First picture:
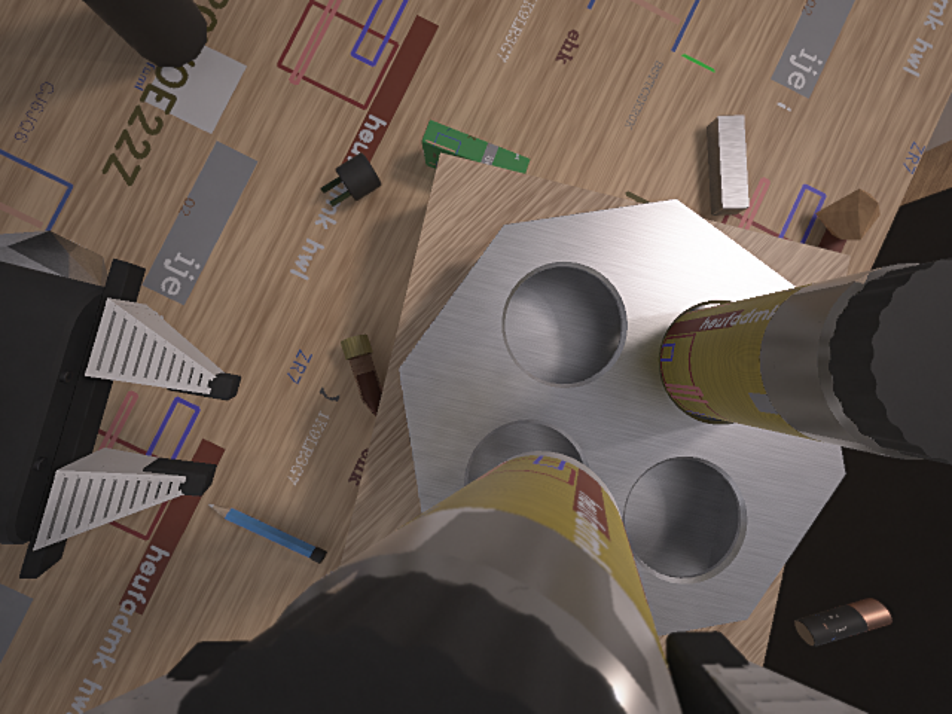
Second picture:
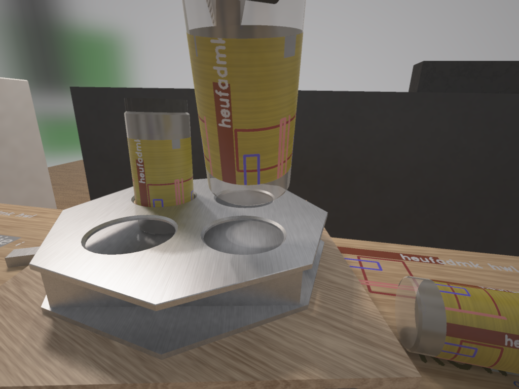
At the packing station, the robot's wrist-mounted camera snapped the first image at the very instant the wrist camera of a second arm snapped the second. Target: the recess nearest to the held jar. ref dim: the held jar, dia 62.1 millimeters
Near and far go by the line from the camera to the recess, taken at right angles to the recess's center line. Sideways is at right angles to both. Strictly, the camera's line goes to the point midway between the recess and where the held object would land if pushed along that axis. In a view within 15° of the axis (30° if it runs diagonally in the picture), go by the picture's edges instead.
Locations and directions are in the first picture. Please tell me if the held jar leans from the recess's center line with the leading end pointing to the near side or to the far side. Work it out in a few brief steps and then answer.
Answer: Leading end at [545, 524]
50 mm back along its center line: [527, 574]
If it were straight, that would be at [582, 599]
The difference has a component of 41.4 px to the near side
At about 3.39 px/mm, that's 41.4 / 3.39 = 12.2 mm
Its rear end leans asin(12.2 / 50) = 14° that way, so its leading end points to the far side
=> Far side

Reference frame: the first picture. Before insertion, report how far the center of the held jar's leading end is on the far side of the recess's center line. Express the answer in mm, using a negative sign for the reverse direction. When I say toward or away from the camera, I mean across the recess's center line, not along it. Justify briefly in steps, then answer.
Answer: The first picture: leading end at [545, 524], recess at [528, 483]
The second picture: leading end at [249, 181], recess at [244, 232]
Let g be the gap along the axis, d the offset away from the first picture's camera, and s the offset to the right in the first picture
s ≈ -1.6 mm
In the first picture it looks 17.7 mm out along the axis: 0.34 g + 0.94 d + 0.01 s = 17.7
In the second picture it looks 38.7 mm out along the axis: 0.9 g + 0.29 d + 0.34 s = 38.7
Solving: g = 42.5 mm, d = 3.5 mm
=> 3.5
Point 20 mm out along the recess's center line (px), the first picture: [535, 497]
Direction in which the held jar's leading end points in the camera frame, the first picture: [0.29, 0.13, 0.95]
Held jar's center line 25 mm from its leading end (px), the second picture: [248, 152]
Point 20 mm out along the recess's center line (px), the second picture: [244, 209]
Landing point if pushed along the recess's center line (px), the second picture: [248, 231]
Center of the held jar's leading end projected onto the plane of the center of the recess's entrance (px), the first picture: [528, 490]
